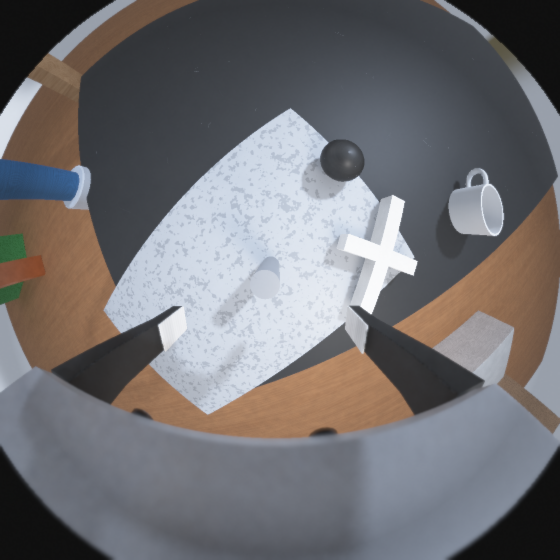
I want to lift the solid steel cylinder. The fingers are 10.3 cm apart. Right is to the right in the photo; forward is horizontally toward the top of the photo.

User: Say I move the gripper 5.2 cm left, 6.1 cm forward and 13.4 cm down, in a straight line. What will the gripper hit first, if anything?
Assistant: Nothing

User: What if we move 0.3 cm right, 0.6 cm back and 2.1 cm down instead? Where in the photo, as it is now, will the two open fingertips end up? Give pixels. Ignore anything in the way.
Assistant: [201, 315] and [340, 314]
